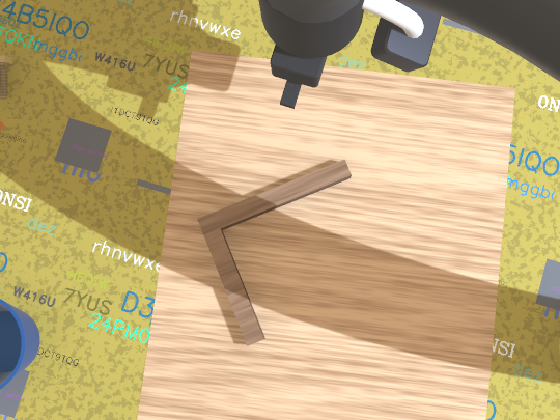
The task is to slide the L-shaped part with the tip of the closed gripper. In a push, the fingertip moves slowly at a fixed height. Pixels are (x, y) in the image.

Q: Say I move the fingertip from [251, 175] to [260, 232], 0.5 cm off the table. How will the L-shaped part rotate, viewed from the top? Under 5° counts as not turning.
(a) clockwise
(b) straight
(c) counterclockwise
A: b
